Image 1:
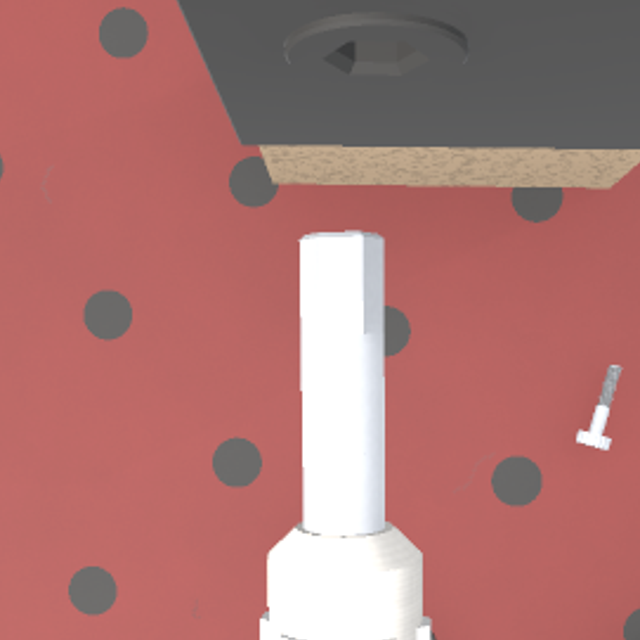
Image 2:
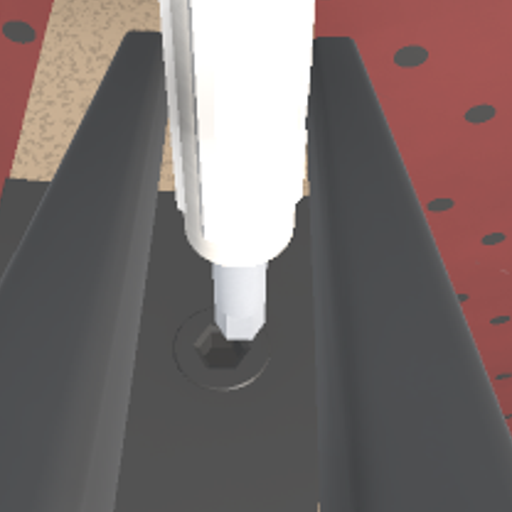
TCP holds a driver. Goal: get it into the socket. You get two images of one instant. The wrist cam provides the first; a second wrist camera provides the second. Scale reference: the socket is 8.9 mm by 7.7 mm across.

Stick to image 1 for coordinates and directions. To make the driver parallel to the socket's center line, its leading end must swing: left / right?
right
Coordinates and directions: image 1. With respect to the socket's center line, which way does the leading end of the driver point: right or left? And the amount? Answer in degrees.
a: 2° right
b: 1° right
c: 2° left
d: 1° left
c
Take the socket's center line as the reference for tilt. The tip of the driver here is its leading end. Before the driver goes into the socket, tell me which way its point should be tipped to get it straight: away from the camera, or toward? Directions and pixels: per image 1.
Away
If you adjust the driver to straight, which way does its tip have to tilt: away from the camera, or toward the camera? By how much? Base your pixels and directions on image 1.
Away from the camera, 5 degrees
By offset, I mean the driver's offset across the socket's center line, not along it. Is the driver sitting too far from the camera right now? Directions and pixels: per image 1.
No
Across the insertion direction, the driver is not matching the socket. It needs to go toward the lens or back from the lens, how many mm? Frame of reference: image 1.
Back from the lens, 2.3 mm.
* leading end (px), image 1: [341, 234]
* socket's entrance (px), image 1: [376, 59]
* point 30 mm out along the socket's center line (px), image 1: [368, 350]
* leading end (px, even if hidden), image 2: [240, 323]
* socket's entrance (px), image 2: [221, 346]
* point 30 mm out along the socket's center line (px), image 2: [224, 285]
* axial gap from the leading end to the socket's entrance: 1.84 cm
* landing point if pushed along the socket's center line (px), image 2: [237, 357]
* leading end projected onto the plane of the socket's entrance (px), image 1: [346, 50]
